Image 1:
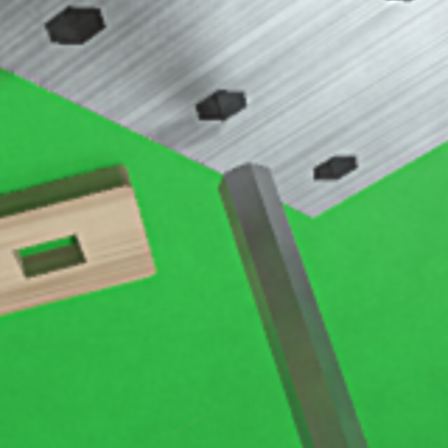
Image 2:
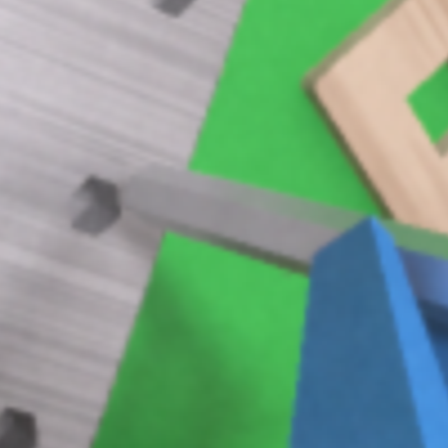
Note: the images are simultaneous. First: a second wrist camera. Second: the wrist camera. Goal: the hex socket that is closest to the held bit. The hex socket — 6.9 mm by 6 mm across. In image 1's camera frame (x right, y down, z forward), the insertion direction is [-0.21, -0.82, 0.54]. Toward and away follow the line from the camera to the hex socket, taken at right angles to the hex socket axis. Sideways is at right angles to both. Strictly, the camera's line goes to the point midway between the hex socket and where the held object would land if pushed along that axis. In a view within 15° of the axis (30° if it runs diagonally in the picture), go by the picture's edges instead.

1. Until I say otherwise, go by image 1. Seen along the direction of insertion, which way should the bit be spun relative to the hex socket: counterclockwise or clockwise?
It should be spun counterclockwise.
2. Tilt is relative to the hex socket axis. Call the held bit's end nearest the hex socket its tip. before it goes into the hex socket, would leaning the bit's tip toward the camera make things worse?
yes
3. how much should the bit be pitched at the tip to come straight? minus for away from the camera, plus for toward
-3°
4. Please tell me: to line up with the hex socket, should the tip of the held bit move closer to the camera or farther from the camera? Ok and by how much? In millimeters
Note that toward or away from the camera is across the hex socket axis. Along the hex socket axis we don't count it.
4.0 mm closer
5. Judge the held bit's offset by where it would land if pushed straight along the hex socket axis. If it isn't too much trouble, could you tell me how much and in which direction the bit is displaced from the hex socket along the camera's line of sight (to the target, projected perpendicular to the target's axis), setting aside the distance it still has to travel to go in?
4.0 mm away from the camera
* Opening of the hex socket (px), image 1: (221, 105)
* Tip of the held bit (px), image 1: (242, 175)
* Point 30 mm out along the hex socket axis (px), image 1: (292, 335)
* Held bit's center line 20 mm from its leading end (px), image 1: (295, 329)
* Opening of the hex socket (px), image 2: (94, 206)
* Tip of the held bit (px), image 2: (149, 192)
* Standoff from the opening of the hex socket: 7.5 mm
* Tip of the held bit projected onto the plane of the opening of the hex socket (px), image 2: (120, 180)
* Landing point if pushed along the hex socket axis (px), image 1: (226, 123)
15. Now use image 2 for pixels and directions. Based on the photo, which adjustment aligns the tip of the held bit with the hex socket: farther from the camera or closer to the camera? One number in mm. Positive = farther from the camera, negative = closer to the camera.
-1.7
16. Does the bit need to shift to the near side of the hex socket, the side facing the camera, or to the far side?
near
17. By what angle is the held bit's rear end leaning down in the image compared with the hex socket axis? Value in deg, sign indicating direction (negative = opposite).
-3
